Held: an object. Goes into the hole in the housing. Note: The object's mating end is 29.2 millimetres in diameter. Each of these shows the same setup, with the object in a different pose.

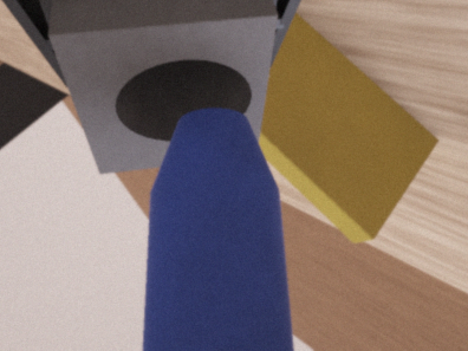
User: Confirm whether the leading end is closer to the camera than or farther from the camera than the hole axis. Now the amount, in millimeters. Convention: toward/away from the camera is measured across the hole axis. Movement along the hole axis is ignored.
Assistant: farther, 2 mm
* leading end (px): [213, 123]
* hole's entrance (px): [184, 104]
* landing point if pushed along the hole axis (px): [210, 105]
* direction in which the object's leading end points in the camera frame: [-0.03, -0.86, 0.52]

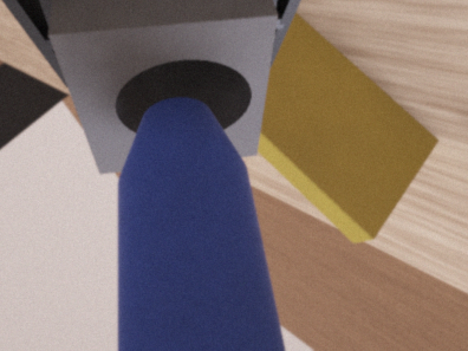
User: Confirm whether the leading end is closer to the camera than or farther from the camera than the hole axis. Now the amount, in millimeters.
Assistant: farther, 3 mm
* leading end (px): [177, 119]
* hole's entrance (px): [184, 104]
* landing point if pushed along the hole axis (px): [176, 111]
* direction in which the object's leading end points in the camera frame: [-0.15, -0.72, 0.68]

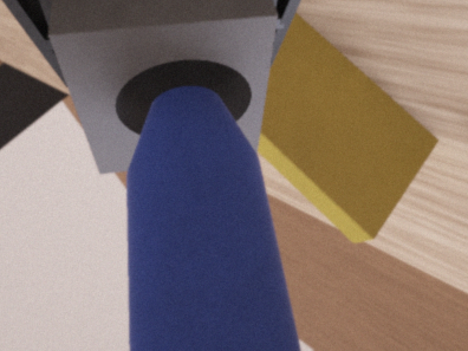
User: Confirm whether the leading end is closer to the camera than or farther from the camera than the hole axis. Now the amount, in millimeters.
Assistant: closer, 2 mm
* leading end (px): [186, 108]
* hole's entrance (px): [184, 104]
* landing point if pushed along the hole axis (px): [185, 99]
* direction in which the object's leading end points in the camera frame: [-0.14, -0.76, 0.64]

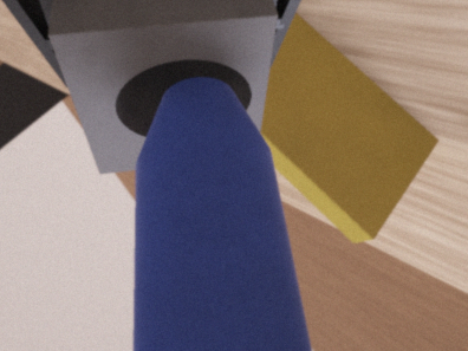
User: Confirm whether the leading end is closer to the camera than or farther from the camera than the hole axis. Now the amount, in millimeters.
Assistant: closer, 5 mm
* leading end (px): [198, 101]
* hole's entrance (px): [184, 104]
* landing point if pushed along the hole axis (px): [197, 91]
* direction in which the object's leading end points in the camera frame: [-0.11, -0.74, 0.66]

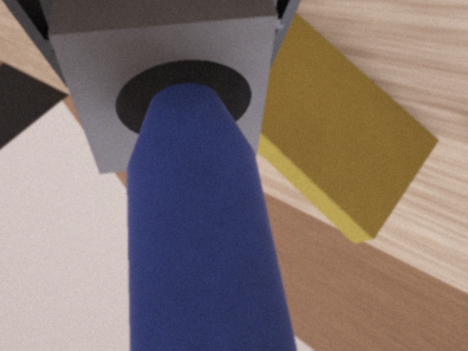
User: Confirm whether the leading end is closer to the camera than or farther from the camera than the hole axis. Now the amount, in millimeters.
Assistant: 0 mm
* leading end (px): [184, 105]
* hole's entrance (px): [184, 104]
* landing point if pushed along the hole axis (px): [184, 104]
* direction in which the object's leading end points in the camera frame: [-0.14, -0.76, 0.64]
